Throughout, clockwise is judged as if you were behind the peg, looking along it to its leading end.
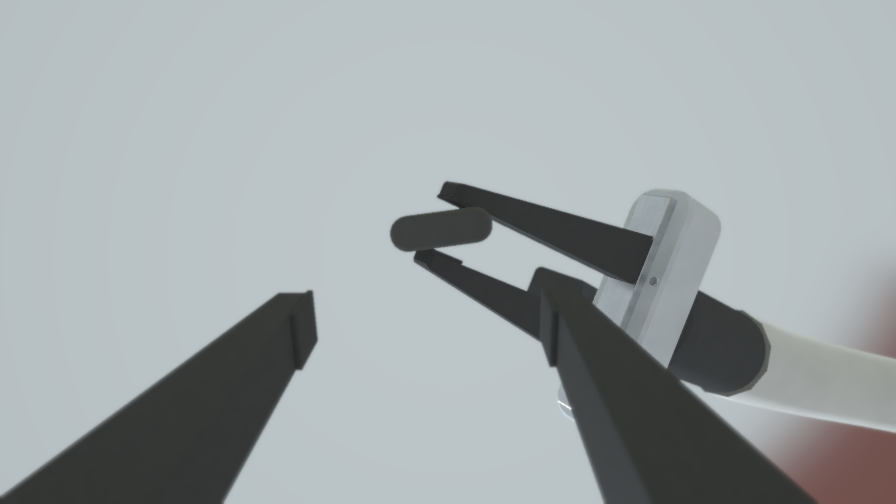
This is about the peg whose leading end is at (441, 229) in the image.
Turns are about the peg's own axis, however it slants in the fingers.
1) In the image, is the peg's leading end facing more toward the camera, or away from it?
toward

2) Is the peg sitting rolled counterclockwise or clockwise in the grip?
clockwise
